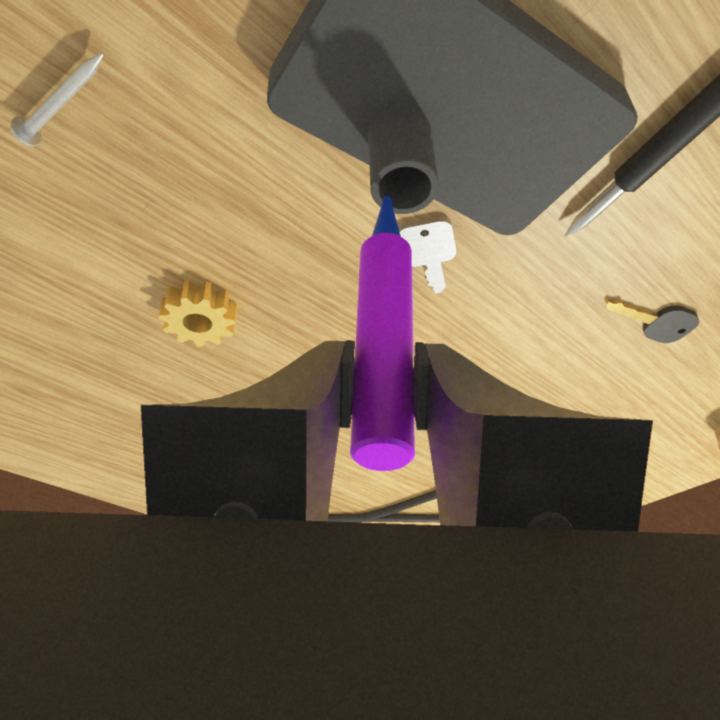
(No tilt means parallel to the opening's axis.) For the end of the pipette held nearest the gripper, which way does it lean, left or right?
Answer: left
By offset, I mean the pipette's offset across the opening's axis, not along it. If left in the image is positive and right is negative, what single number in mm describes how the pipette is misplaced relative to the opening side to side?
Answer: +6 mm
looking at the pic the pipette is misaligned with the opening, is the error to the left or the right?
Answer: to the left
